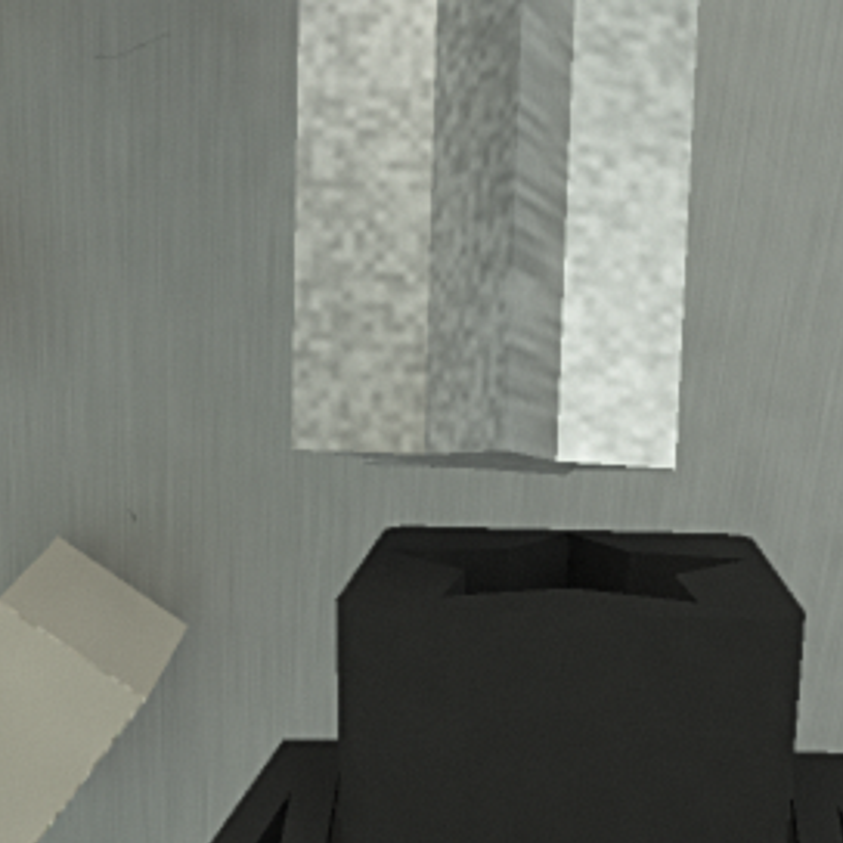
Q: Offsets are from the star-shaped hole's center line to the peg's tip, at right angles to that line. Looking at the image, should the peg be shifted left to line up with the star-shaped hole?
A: No
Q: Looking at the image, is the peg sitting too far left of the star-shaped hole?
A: Yes
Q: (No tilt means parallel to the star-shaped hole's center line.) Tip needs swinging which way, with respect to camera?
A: Away from the camera.
